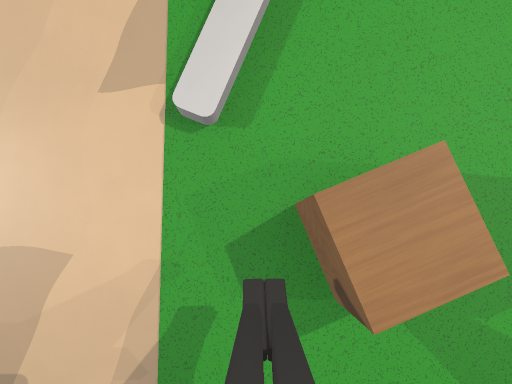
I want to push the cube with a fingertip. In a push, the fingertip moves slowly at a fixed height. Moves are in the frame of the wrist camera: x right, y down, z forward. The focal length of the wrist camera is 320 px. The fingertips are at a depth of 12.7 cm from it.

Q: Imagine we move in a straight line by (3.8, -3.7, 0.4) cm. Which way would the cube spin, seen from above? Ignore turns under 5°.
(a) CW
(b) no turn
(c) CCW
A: a

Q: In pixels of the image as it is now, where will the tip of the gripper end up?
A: (356, 193)
